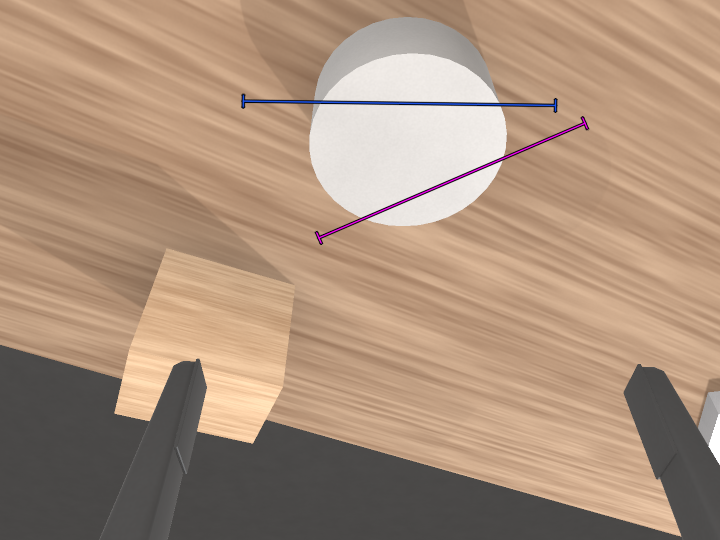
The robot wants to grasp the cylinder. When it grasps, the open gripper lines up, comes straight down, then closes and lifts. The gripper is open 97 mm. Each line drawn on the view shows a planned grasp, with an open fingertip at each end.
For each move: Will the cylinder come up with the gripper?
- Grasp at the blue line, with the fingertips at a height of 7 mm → Yes.
